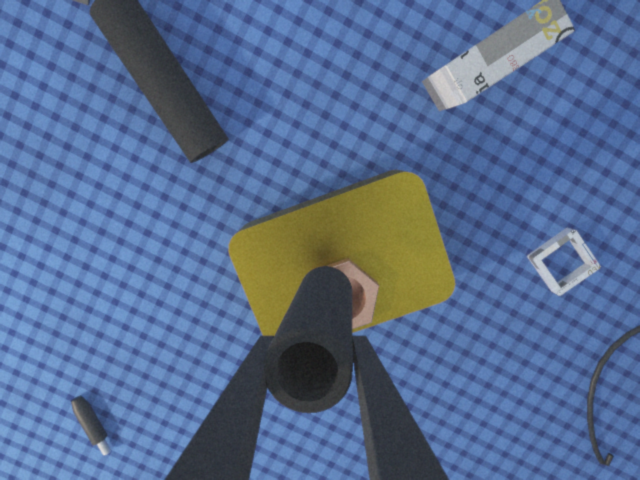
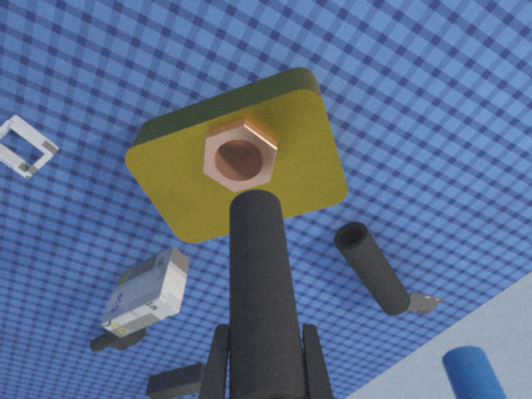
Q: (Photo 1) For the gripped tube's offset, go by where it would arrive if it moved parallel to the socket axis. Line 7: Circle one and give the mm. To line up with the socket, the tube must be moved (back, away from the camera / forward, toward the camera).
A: Back, away from the camera, 13.1 mm
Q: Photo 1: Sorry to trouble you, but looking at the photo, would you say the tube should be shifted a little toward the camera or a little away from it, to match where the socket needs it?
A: away
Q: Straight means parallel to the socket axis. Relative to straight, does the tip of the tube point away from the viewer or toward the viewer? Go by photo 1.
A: away
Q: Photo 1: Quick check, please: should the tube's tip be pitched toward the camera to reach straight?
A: Yes
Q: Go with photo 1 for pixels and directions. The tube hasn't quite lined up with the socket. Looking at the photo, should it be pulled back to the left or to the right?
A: It should be pulled back to the right.
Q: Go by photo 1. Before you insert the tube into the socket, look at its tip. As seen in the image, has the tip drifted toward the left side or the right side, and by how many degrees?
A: The right side, 4 degrees
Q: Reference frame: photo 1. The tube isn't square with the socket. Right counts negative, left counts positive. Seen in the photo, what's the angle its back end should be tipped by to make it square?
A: -4°
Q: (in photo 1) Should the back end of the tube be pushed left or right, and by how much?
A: Right, 4°
